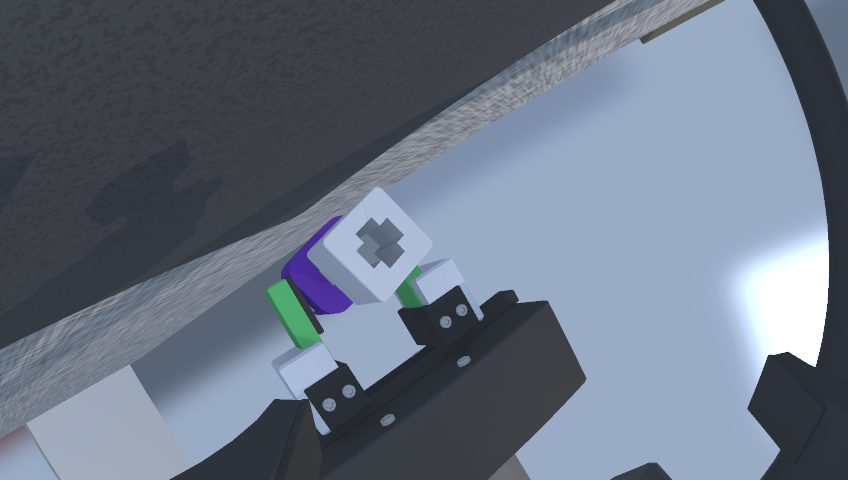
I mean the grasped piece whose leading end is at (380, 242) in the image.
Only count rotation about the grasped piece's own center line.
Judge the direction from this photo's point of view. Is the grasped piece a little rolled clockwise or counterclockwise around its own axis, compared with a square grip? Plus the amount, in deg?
counterclockwise, 16.0 deg
